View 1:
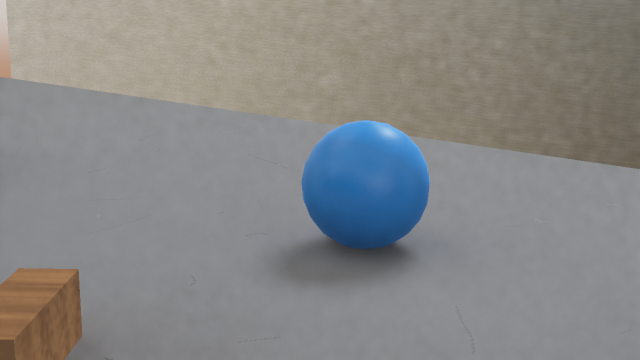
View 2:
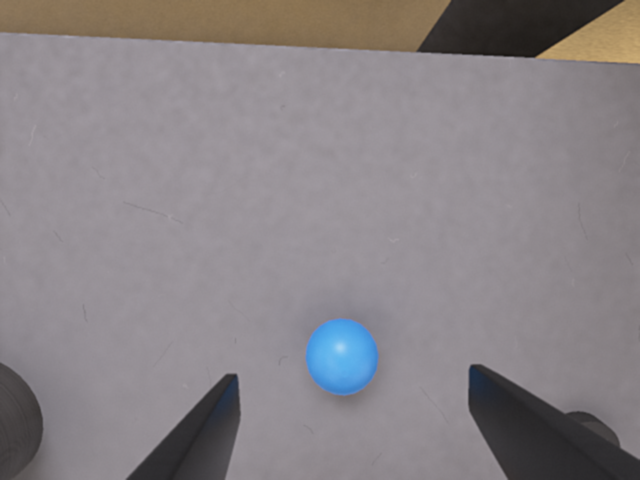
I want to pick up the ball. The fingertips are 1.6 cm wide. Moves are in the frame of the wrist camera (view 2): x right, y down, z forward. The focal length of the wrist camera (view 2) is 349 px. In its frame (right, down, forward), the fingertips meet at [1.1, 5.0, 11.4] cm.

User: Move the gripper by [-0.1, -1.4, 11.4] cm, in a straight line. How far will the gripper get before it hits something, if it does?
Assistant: About 11.1 cm

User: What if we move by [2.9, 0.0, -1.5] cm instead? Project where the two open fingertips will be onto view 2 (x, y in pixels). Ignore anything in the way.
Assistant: [328, 419] and [592, 409]

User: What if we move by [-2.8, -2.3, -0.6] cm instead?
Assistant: [143, 329] and [385, 320]
